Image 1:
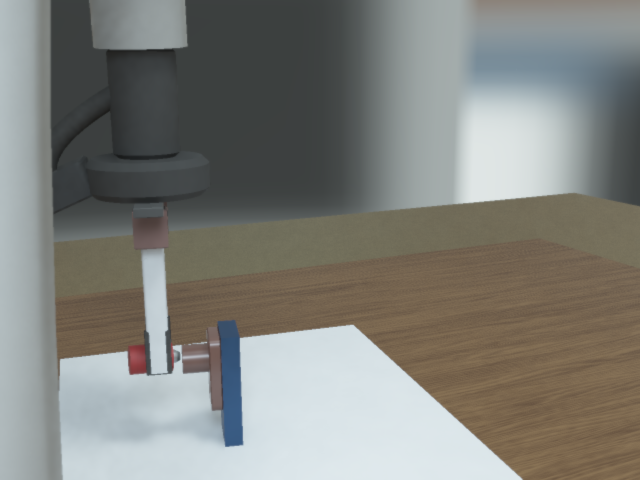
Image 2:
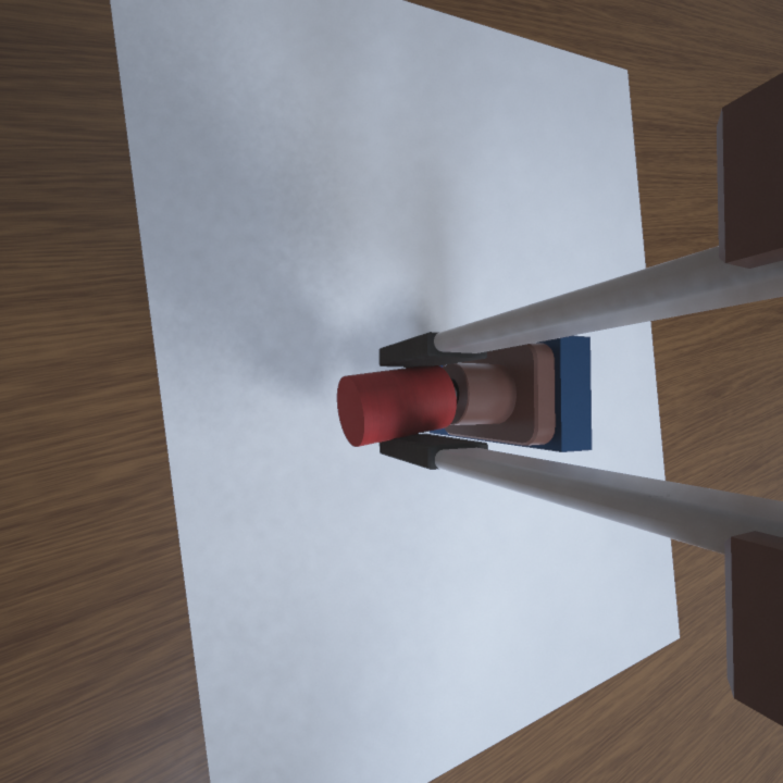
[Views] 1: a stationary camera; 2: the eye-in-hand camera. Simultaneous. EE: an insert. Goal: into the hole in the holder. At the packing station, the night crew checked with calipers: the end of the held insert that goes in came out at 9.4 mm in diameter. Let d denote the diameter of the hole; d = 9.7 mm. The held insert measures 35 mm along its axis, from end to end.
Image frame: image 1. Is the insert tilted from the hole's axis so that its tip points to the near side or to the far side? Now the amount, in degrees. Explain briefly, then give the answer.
If it were straight, the insert would be seen about 90° from end-on
It's seen about 81° from end-on
Its tail end leans 90 - 81 = 9° to the near side, so its tip points to the far side
Final answer: 9° to the far side
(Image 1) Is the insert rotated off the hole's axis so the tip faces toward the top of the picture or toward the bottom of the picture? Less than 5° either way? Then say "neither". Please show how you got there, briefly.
Tip at (179, 355)
30 mm back along its center line: (135, 359)
If it were straight, that would be at (135, 359)
The difference has a component of 0.3 px toward the bottom of the picture
At about 1.47 px/mm, that's 0.3 / 1.47 = 0.2 mm
Its tail end leans asin(0.2 / 30) = 0° that way
Final answer: neither
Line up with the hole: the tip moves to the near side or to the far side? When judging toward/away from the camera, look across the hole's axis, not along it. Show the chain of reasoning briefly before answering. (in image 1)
Image 1: tip at (179, 355), hole at (182, 359)
Image 2: tip at (451, 393), hole at (450, 393)
Let g be the gap along the axis, d the offset away from image 1's camera, and s the offset downward in image 1
s ≈ -2.6 mm
In image 1 it looks 1.4 mm out along the axis: 1.0 g = 1.4
In image 2 it looks 0.0 mm across the axis (down is positive): -0.92 d + 0.38 s = 0.0
Solving: g = 1.4 mm, d = -1.1 mm
Final answer: far side
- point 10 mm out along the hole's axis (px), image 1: (167, 360)
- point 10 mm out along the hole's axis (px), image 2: (422, 393)
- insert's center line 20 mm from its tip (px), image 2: (395, 403)
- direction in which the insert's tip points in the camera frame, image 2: [0.89, -0.14, 0.44]
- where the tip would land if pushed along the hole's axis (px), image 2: (454, 393)
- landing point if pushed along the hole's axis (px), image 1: (181, 355)
